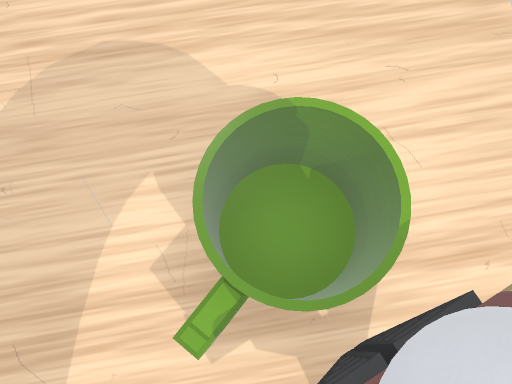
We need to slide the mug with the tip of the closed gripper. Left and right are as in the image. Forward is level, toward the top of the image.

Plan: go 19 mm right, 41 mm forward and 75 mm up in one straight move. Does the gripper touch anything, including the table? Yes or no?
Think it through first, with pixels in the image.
Path of the gripper's tip: (361, 361) to (472, 255)
Height above the table: 15 mm to 90 mm
Nothing is in the way.
Answer: No
